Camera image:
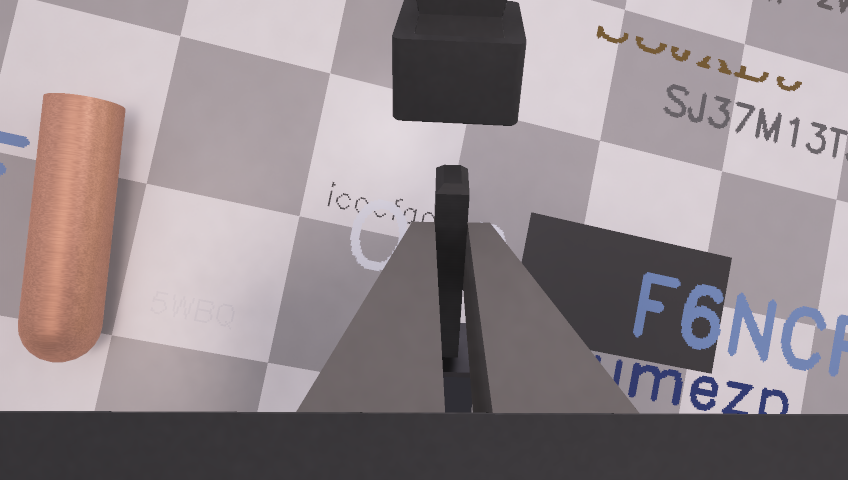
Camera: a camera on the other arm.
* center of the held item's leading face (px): (456, 95)
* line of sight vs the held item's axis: 68°
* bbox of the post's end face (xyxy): [444, 164, 461, 183]
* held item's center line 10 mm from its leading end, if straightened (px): (460, 26)
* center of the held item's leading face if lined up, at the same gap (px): (456, 104)
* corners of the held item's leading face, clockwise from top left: (404, 68), (511, 73), (517, 127), (391, 121)

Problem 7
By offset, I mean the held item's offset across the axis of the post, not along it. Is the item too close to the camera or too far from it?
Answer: Too far

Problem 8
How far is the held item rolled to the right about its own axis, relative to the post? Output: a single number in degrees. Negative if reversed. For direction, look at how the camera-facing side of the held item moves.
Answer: -2
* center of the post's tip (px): (452, 173)
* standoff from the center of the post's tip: 11.2 mm
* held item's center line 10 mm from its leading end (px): (460, 26)
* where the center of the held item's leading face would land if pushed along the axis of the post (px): (452, 163)
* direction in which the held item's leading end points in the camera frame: [-0.02, 0.83, 0.56]
